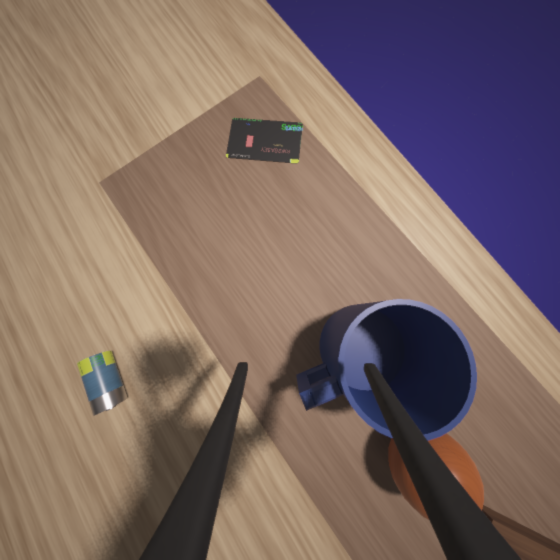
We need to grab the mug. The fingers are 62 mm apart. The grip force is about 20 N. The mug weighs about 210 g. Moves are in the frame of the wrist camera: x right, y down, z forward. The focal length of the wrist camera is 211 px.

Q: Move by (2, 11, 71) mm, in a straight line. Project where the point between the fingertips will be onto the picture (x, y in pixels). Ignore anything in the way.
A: (298, 345)

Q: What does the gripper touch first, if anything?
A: The mug

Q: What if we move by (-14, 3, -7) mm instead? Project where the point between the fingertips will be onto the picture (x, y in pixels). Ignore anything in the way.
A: (280, 377)

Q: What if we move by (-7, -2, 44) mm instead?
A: (288, 340)
